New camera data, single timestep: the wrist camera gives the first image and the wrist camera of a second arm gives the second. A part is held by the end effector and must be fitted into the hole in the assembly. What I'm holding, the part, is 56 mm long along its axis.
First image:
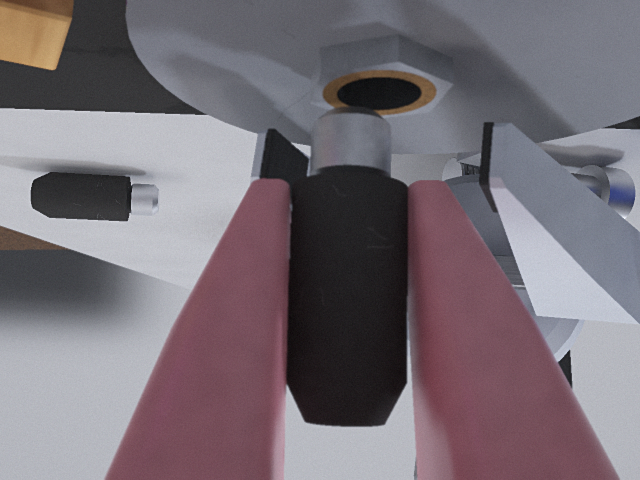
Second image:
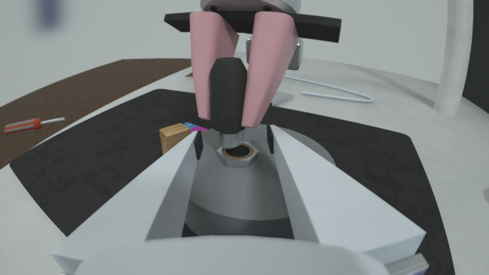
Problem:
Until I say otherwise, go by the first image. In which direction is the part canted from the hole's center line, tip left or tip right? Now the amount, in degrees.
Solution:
Right, 1°
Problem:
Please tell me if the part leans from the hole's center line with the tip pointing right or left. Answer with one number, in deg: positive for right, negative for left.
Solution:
1
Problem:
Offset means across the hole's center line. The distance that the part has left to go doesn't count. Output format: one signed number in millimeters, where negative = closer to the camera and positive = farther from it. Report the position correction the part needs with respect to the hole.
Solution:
-1.5
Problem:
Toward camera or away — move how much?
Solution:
1.5 mm toward the camera.
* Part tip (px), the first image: [351, 116]
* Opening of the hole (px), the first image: [379, 94]
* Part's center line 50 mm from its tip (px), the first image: [345, 389]
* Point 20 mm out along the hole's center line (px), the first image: [379, 198]
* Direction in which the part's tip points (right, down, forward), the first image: [0.03, -0.98, 0.20]
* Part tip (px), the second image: [229, 145]
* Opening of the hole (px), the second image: [237, 150]
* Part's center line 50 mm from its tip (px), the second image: [228, 68]
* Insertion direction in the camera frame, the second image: [-0.03, 0.88, 0.47]
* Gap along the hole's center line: 3.8 mm
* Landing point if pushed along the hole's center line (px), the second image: [229, 150]
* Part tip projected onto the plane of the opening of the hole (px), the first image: [351, 97]
